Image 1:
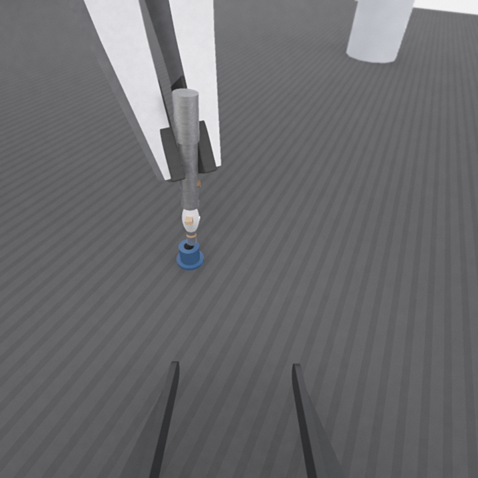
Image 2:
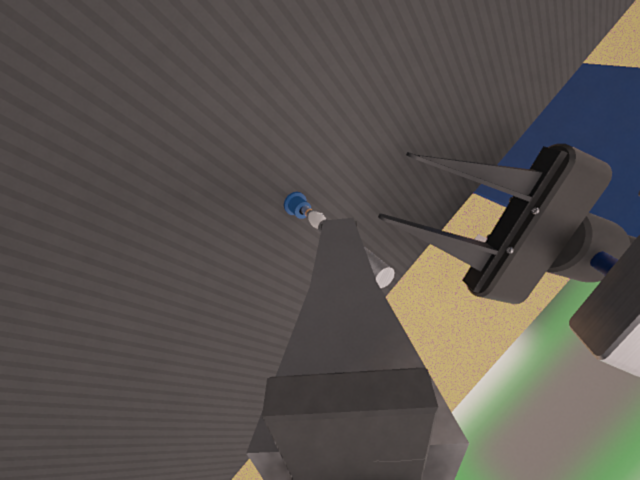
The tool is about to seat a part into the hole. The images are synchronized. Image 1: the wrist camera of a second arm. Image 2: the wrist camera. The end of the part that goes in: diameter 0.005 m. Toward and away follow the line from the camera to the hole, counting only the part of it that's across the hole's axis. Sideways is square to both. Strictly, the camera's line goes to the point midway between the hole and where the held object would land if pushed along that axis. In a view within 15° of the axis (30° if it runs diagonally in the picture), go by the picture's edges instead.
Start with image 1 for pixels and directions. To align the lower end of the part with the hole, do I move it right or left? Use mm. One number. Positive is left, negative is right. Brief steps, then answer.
Tip at (191,242), hole at (188,246)
Gap along the axis ≈ 2.1 mm
Pushed straight in, it lands at (191,245)
Its miss has a component of 3.1 px right
Scale that way ≈ 1.94 px/mm
Offset = 3.1 / 1.94 = 1.6 mm
=> 1.6
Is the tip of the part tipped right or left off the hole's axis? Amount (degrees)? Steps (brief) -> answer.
Tip at (191,242)
50 mm back along its center line: (188,152)
If it were straight, that would be at (183,156)
The difference has a component of 5.1 px right
At about 2.46 px/mm, that's 5.1 / 2.46 = 2.1 mm
Its back end leans asin(2.1 / 50) = 2° that way, so its tip points left
=> left, 2 deg
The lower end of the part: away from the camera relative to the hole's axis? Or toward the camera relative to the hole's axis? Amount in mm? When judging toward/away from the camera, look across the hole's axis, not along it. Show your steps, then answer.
Image 1: tip at (191,242), hole at (188,246)
Image 2: tip at (305,209), hole at (303,210)
Let g be the gap along the axis, d the offset away from image 1's camera, and s the offset to the right in image 1
s ≈ 1.6 mm
In image 1 it looks 1.7 mm out along the axis: 0.7 g + 0.72 d = 1.7
In image 2 it looks 0.4 mm out along the axis: 0.63 g - 0.61 d - 0.48 s = 0.4
Solving: g = 2.1 mm, d = 0.3 mm
=> away, 0.3 mm
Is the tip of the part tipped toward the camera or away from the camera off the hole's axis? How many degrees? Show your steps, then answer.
If it were straight, the part would be seen about 45° from end-on
It's seen about 48° from end-on
Its back end leans 48 - 45 = 3° away from the camera, so its tip points toward the camera
=> toward, 3 deg
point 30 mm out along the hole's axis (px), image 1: (184,200)
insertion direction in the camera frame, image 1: [-0.04, 0.71, 0.70]
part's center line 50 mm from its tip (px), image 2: (352,250)
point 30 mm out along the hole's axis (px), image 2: (330,234)
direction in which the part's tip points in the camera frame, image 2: [-0.47, -0.45, 0.76]
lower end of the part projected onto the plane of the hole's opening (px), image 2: (303,208)
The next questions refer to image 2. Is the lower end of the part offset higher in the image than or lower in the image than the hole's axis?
higher
